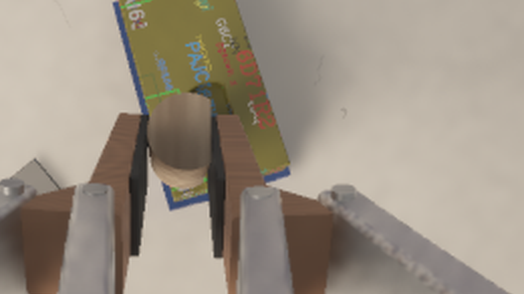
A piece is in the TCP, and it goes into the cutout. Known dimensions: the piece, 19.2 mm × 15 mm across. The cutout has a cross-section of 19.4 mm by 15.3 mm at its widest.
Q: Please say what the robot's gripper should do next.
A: Swing the piece's top 2 degrees toward the bottom of the picture, pivoting on its leading end. Twist it 17 degrees anticlockwise, as seen from its top. Shift the piece 8.8 mm to the right and 14.4 mm toward the top of the picture. Then push it straight in.
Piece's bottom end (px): [183, 156]
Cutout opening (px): [212, 112]
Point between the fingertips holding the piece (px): [178, 148]

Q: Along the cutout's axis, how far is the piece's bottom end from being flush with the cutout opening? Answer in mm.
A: Unclear when looking along the axis: about 3 to 25 mm. A look from the side would settle it.
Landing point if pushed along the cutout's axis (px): [183, 159]
